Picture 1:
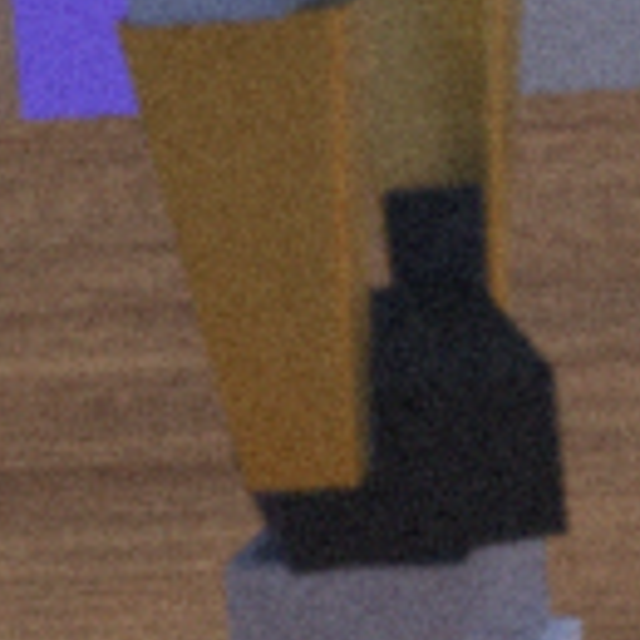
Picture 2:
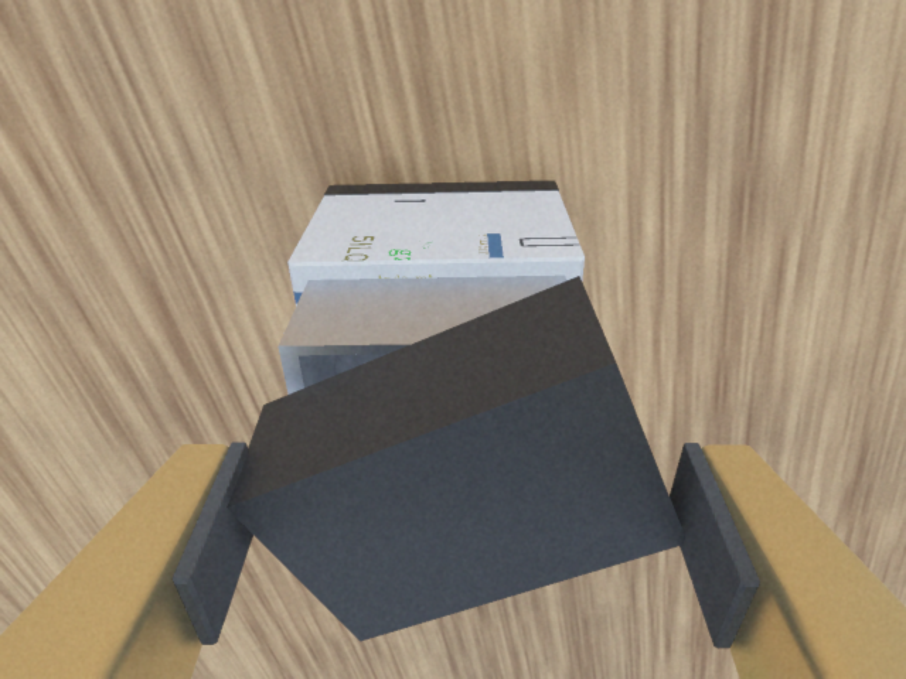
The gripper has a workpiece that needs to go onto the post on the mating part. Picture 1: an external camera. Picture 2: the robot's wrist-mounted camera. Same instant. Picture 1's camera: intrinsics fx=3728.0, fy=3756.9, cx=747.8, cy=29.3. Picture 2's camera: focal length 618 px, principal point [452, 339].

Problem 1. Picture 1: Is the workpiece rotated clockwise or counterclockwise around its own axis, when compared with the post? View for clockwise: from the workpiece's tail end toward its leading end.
counterclockwise
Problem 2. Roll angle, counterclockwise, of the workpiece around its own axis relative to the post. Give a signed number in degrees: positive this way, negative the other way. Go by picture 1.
24
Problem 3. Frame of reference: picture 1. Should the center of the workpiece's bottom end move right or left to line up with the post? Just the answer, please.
left
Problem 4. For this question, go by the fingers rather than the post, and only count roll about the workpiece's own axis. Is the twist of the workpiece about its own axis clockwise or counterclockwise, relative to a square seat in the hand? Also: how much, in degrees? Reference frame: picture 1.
24° counterclockwise
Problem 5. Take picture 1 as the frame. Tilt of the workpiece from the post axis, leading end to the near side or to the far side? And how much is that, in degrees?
2° to the far side
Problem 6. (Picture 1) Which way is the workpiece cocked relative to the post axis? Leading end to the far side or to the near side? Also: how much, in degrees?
2° to the far side
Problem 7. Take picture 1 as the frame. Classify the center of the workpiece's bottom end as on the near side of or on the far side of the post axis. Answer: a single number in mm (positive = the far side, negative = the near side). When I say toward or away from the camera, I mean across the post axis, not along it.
-5
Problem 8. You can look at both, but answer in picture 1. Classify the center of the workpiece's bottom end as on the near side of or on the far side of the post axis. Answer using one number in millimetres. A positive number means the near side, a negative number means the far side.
5
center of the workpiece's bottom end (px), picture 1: [394, 497]
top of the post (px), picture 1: [389, 512]
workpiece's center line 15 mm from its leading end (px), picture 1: [384, 389]
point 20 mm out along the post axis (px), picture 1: [379, 368]
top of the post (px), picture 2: [435, 419]
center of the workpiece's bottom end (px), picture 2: [460, 422]
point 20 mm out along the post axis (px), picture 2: [430, 505]
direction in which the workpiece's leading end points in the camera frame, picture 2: [-0.03, -0.55, 0.83]
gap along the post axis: 3 mm
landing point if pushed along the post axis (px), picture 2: [460, 409]
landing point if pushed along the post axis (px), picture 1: [396, 521]
